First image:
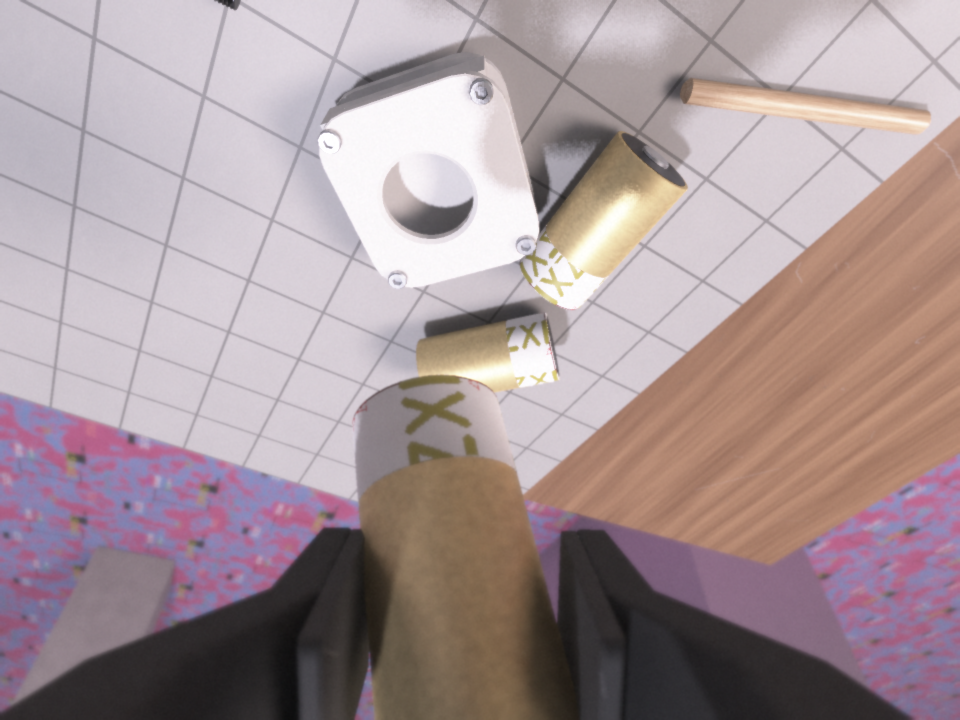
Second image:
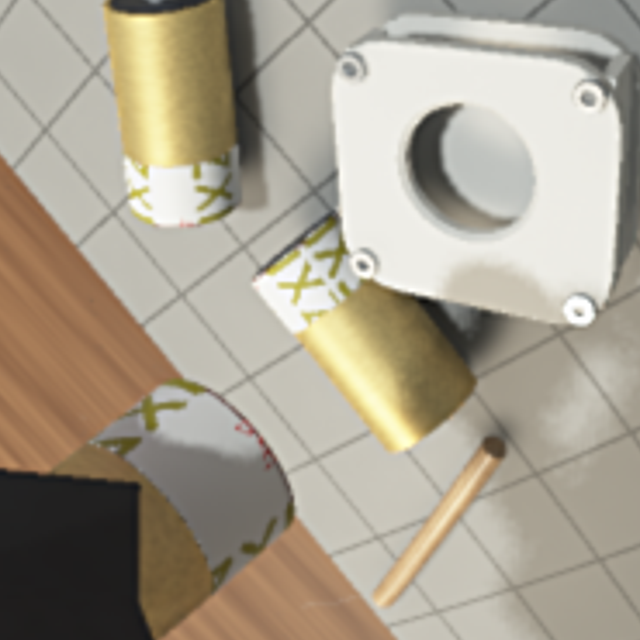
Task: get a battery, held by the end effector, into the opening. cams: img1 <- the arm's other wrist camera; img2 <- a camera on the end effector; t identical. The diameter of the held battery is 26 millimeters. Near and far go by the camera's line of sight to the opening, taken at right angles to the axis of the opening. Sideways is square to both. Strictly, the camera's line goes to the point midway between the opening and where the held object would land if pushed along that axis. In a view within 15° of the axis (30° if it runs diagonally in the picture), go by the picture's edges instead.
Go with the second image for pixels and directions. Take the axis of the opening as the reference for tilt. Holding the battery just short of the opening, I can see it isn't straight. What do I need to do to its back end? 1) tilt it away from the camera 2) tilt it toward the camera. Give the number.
2

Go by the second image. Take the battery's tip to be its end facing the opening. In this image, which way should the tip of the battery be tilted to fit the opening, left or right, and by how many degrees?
Left, 6 degrees

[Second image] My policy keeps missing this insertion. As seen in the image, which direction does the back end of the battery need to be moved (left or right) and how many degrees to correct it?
Right, 6 degrees

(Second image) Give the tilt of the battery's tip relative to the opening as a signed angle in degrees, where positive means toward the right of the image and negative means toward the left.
+6°

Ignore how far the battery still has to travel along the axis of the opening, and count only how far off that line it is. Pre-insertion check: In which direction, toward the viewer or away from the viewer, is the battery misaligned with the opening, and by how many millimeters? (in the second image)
Away from the viewer, 5 mm

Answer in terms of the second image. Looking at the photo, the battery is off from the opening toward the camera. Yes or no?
No
